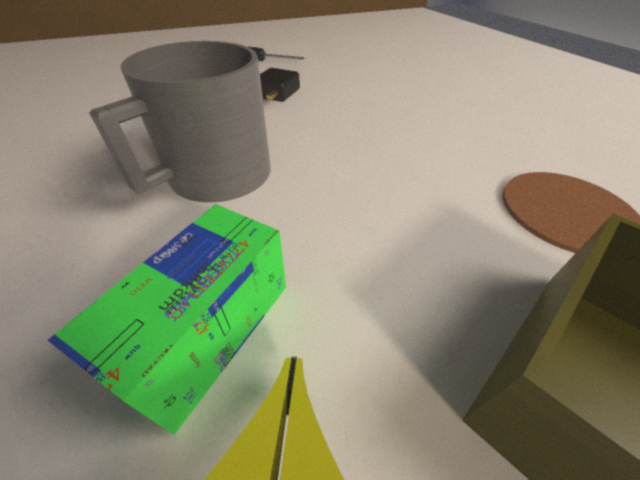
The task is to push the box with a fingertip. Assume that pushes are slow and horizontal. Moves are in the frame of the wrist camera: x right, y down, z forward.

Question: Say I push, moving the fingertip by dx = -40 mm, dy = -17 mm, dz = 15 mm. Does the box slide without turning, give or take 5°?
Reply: Yes
